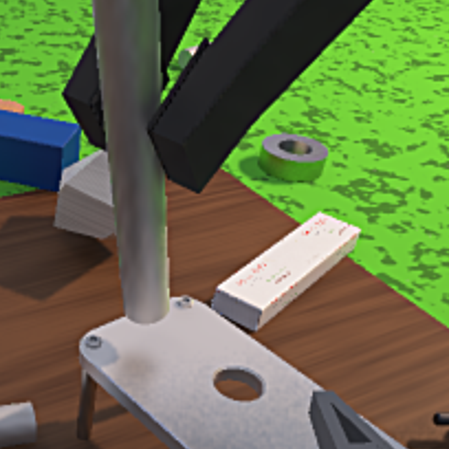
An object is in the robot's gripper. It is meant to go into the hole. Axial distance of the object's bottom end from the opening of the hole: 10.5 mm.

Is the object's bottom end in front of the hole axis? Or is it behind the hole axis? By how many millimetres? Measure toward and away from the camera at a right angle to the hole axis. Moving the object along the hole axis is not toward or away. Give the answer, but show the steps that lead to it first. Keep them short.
Tip at (146, 308), hole at (239, 382)
Gap along the axis ≈ 10.5 mm
Pushed straight in, it lands at (141, 336)
Its miss has a component of 24.9 px away from the viewer
Scale that way ≈ 2.2 px/mm
Offset = 24.9 / 2.2 = 11.3 mm
Final answer: 11.3 mm behind

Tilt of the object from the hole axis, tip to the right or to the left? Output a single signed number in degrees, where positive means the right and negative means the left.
9

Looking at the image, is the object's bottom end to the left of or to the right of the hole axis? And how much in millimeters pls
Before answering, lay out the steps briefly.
Tip at (146, 308), hole at (239, 382)
Gap along the axis ≈ 10.5 mm
Pushed straight in, it lands at (141, 336)
Its miss has a component of 104.8 px to the left
Scale that way ≈ 3.54 px/mm
Offset = 104.8 / 3.54 = 29.6 mm
Final answer: 29.6 mm left

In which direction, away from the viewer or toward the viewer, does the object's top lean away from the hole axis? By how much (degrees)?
11° toward

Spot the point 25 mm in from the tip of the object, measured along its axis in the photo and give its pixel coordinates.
(141, 238)

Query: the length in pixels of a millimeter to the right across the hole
3.7

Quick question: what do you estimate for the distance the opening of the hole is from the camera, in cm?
20.5 cm
